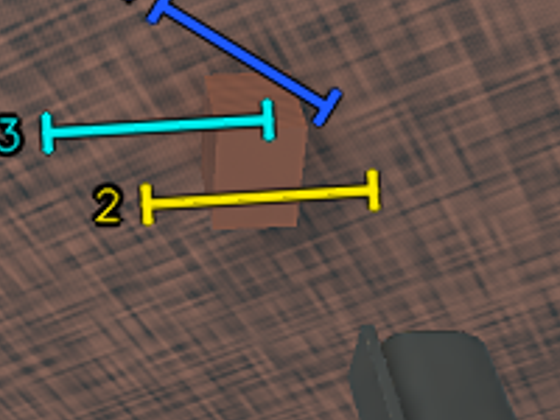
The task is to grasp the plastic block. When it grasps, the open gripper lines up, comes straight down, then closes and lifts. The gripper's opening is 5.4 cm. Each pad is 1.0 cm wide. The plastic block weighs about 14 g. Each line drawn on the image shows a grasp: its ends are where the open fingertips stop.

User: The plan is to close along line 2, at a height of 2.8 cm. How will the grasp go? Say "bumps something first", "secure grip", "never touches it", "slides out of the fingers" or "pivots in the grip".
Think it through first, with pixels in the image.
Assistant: Open fingertips: (146, 204) and (373, 190)
Way in: clear.
Between the pads: nothing. They close 0.6 cm short of it.
Answer: never touches it
